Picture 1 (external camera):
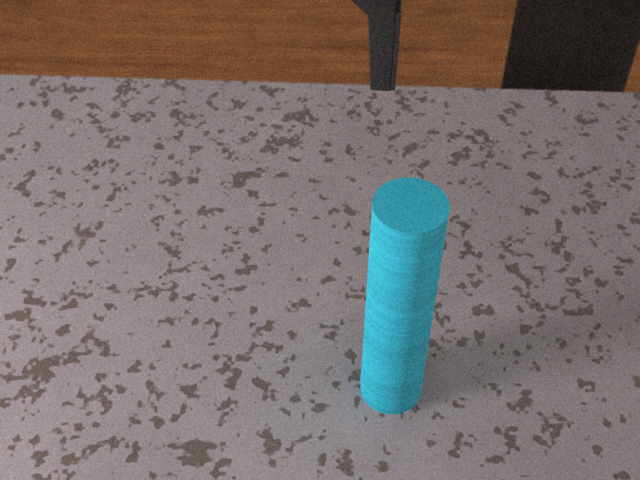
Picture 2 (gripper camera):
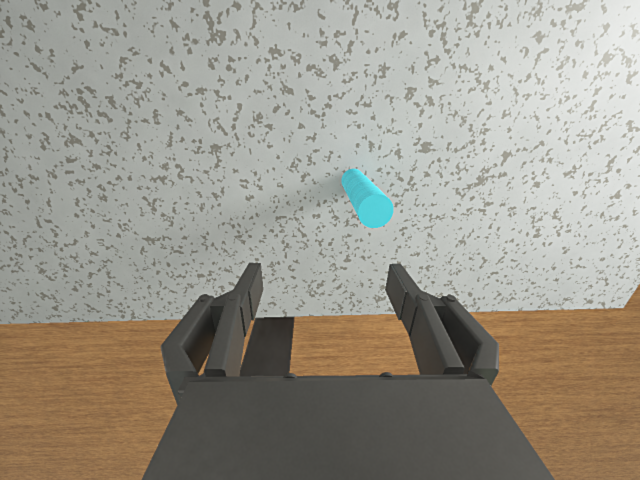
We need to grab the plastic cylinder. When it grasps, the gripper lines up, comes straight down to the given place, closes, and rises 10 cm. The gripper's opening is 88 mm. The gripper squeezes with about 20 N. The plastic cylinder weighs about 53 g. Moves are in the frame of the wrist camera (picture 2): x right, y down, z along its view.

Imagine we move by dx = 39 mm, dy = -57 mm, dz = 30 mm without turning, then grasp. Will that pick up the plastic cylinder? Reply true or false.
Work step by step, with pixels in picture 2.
Open fingertips: (318, 202) and (423, 203)
Their height above the table: 86 mm
Way in: clear.
The fingers overlap it by 26 mm from their tips.
Width at the pads: 25 mm
Once gripped, the pads press on it head-on.
Weight: about 53 g
Center of mass: (361, 192), 1 mm horizontally from the middle of where it's gripped
The pads can hold that.
Answer: true

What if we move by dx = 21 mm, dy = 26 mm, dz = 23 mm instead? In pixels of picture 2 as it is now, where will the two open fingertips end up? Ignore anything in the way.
(295, 304) and (405, 304)

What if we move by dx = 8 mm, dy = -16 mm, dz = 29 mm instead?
(281, 251) and (387, 252)

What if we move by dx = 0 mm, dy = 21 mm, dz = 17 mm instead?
(267, 300) and (380, 301)

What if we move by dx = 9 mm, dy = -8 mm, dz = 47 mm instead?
(284, 259) and (382, 259)
